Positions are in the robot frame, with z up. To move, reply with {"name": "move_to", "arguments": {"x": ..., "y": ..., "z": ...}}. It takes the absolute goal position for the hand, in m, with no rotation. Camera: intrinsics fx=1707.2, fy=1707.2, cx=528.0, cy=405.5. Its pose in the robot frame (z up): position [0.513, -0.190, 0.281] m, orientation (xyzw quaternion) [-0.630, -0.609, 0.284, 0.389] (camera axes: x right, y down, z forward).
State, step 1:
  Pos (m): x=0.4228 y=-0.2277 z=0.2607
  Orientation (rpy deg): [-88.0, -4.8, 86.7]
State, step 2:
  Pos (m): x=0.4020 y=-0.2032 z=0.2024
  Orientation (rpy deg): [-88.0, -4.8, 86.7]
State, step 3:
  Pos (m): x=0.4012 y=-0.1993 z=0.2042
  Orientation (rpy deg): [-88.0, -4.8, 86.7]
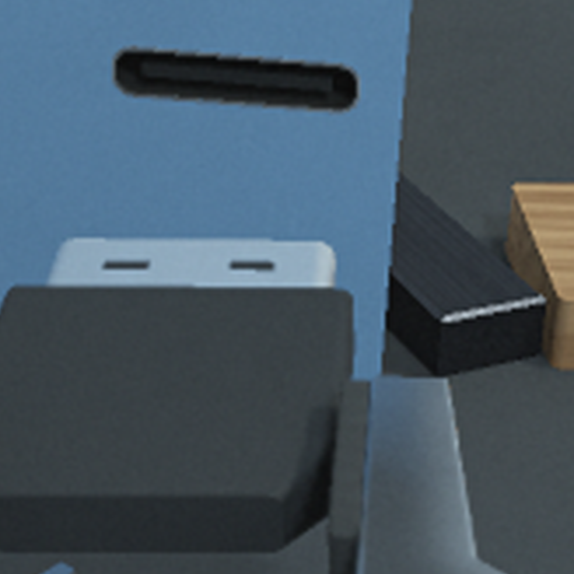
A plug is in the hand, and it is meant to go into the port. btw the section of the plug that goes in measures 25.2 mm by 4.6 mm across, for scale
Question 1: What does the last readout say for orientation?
[-88.0, -4.8, 86.7]

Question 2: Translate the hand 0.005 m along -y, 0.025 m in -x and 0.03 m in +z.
{"name": "move_to", "arguments": {"x": 0.3762, "y": -0.2043, "z": 0.2342}}

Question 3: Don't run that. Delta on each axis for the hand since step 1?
x=-0.0216 y=0.0284 z=-0.0565
